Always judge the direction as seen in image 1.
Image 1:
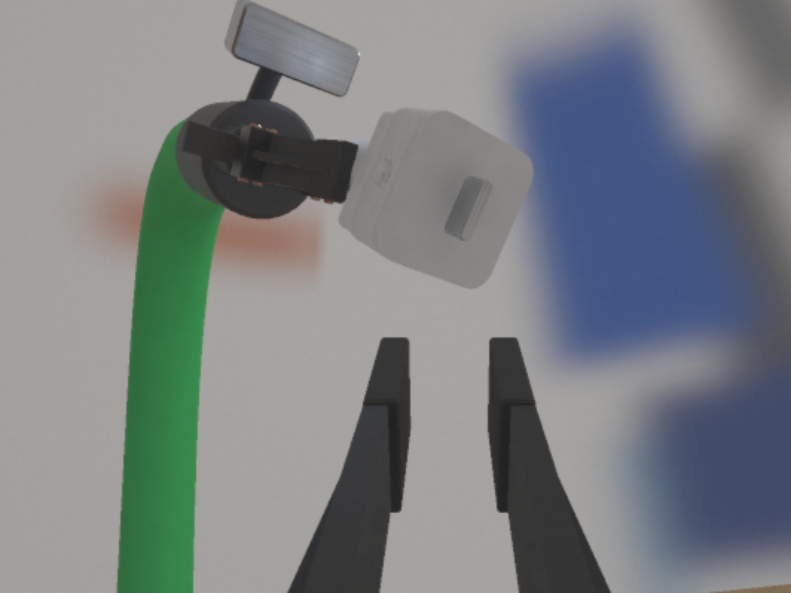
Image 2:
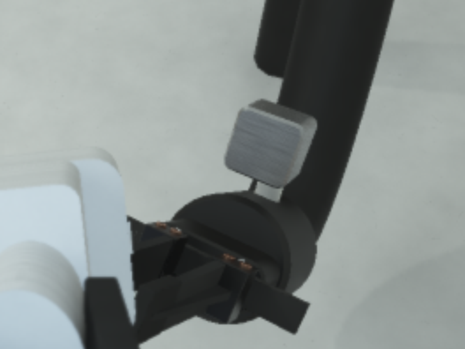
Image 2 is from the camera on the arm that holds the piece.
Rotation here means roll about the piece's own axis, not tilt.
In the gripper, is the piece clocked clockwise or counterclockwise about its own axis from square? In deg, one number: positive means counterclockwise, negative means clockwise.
-7

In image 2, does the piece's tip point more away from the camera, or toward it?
away
